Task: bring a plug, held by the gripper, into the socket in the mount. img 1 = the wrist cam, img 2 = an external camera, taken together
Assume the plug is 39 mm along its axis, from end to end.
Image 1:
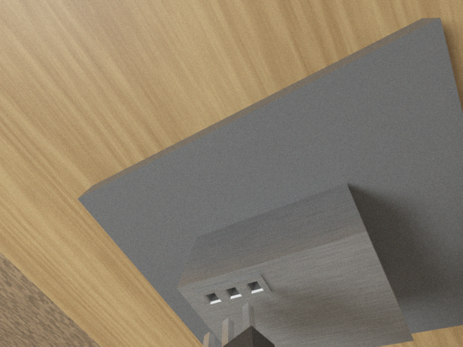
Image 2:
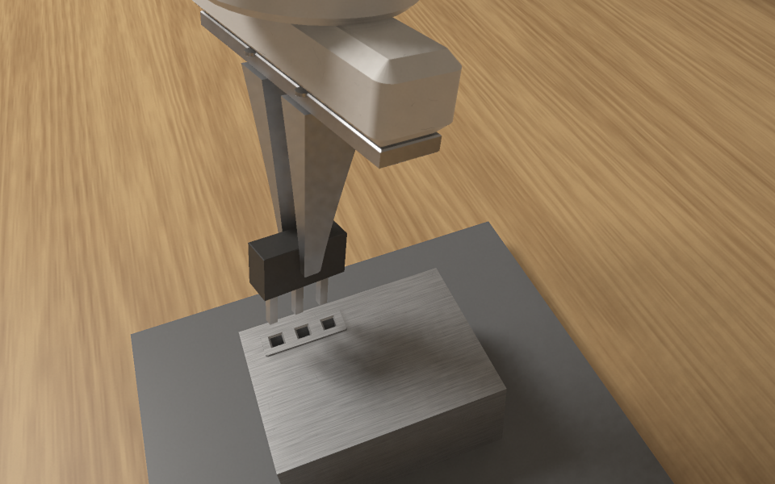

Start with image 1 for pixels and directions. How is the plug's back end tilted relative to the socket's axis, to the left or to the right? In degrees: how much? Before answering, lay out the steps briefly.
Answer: Leading end at [228, 321]
10 mm back along its center line: [228, 340]
If it were straight, that would be at [224, 343]
The difference has a component of 2.9 px to the right
At about 2.39 px/mm, that's 2.9 / 2.39 = 1.2 mm
Its back end leans asin(1.2 / 10) = 7° that way, so its leading end points to the left
Answer: right, 7°

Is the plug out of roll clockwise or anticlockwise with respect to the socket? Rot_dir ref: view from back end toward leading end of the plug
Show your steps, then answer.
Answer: Across its leading end, its midline runs from [206, 338] to [250, 304]
Matched to the socket, that would run from [201, 333] to [255, 310]
So it's rolled about 16° anticlockwise
Answer: anticlockwise

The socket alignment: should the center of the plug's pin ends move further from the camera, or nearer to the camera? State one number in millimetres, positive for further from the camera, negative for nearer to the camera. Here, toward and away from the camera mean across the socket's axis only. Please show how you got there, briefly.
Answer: Image 1: leading end at [228, 321], socket at [232, 293]
Image 2: leading end at [297, 311], socket at [303, 331]
Let g be the gap along the axis, d the offset away from image 1's camera, and s the offset to the right in image 1
s ≈ 0.2 mm
In image 1 it looks 12.2 mm out along the axis: 0.77 g + 0.63 d = 12.2
In image 2 it looks 9.0 mm out along the axis: 0.63 g - 0.66 d - 0.41 s = 9.0
Solving: g = 15.2 mm, d = 0.8 mm
Answer: -0.8

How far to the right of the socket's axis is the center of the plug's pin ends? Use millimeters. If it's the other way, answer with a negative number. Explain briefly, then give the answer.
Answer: Leading end at [228, 321], socket at [232, 293]
Gap along the axis ≈ 15.1 mm
Pushed straight in, it lands at [232, 294]
Its miss has a component of 0.3 px to the right
Scale that way ≈ 2.02 px/mm
Offset = 0.3 / 2.02 = 0.1 mm
Answer: +0.1

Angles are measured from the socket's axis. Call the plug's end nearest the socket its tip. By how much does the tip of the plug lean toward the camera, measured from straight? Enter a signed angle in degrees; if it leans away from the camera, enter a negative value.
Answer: -11°

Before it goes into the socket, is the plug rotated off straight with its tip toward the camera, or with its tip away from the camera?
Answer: It's rotated with its tip away from the camera.
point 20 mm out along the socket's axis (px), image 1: [226, 330]
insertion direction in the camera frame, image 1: [0.14, -0.46, 0.88]
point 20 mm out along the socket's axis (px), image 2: [295, 302]
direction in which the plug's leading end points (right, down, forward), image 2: [-0.10, 0.79, 0.60]
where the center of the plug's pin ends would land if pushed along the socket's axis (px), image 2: [302, 332]
